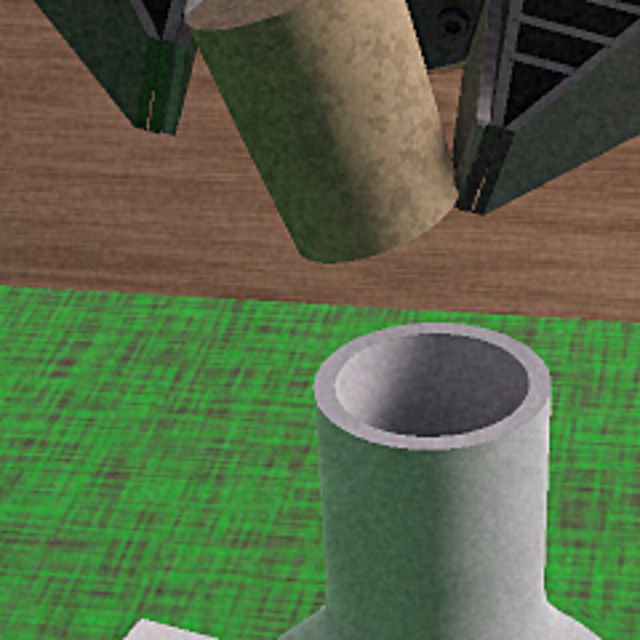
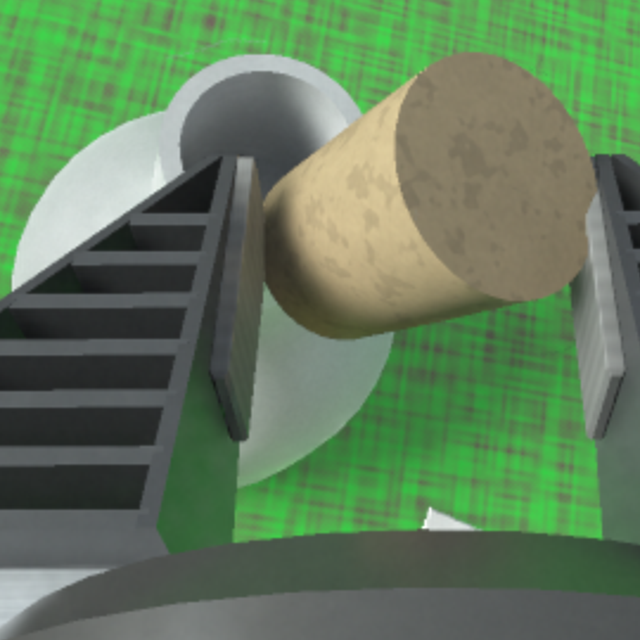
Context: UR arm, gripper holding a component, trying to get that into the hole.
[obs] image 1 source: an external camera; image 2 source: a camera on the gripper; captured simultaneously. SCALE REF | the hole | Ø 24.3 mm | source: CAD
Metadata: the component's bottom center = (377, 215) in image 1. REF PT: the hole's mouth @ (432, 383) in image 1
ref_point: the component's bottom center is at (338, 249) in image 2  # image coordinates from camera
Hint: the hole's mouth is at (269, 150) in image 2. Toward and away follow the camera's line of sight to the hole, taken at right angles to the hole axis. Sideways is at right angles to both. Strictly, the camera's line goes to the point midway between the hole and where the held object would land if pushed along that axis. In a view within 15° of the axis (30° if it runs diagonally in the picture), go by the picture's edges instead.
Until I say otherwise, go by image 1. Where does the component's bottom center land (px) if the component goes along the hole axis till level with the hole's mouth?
(380, 310)
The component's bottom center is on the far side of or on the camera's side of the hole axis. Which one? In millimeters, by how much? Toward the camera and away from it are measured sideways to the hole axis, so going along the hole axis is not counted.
18.3 mm to the far side
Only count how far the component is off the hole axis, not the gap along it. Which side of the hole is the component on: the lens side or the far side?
the far side
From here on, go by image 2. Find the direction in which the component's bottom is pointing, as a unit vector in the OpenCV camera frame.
[-0.57, 0.28, 0.77]
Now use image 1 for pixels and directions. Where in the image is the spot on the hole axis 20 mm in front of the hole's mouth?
(430, 237)
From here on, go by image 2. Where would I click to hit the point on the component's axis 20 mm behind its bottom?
(432, 205)
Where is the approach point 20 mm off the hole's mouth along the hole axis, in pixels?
(294, 87)
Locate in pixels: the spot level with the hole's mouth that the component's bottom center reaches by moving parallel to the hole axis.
(316, 279)
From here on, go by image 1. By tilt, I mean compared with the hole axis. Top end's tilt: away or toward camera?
away
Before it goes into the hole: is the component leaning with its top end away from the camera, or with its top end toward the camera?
away
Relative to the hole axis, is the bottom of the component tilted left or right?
right
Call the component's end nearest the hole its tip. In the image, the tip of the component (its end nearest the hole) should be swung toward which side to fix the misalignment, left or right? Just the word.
left
